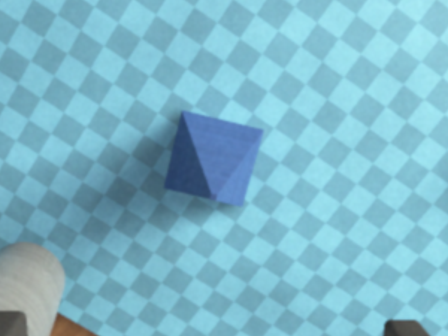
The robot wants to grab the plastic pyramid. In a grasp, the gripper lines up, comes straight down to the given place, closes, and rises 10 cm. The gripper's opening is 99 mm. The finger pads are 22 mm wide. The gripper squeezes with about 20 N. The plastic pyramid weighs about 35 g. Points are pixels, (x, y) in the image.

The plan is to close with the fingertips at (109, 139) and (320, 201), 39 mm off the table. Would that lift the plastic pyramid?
Yes
